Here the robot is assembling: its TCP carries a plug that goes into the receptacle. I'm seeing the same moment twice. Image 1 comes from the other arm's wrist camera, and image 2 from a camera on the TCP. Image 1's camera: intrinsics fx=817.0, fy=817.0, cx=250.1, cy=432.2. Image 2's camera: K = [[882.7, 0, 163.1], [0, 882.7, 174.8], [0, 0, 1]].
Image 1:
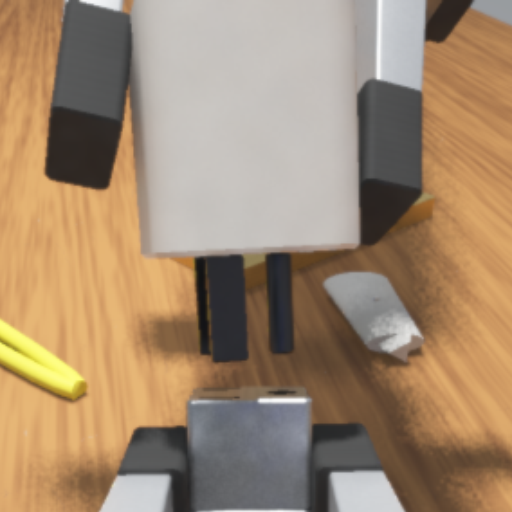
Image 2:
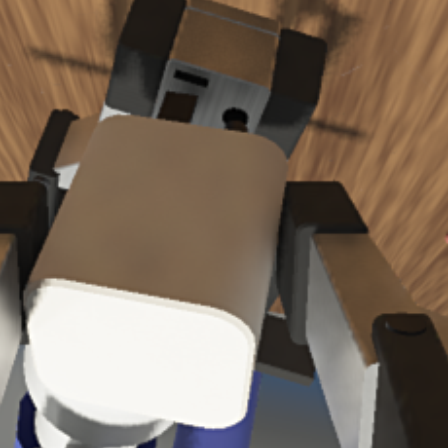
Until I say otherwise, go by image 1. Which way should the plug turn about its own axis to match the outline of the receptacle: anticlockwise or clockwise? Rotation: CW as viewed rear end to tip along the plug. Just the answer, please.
clockwise
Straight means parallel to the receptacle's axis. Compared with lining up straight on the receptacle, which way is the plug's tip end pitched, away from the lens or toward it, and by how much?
Away from the lens, 2°
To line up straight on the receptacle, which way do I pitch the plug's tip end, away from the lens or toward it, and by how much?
Toward the lens, 2°
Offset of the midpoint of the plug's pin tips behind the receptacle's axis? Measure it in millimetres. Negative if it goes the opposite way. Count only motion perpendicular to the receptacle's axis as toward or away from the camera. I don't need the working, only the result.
1.9
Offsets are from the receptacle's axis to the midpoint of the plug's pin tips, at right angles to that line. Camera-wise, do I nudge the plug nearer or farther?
nearer
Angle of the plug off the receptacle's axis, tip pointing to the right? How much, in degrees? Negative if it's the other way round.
2
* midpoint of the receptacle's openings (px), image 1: (248,393)
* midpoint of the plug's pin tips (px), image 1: (250,355)
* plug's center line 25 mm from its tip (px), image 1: (243,212)
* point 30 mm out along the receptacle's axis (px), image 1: (246,220)
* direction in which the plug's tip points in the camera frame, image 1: [0.05, 0.98, 0.21]
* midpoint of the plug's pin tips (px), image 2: (207,123)
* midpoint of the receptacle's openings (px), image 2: (207,109)
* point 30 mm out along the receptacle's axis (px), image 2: (182,212)
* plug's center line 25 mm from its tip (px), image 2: (180,213)
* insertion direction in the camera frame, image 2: [0.19, -0.67, 0.72]
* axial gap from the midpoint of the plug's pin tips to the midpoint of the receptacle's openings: 6.6 mm
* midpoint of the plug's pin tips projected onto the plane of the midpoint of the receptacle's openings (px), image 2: (212,103)
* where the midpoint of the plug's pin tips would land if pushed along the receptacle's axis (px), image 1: (251,391)
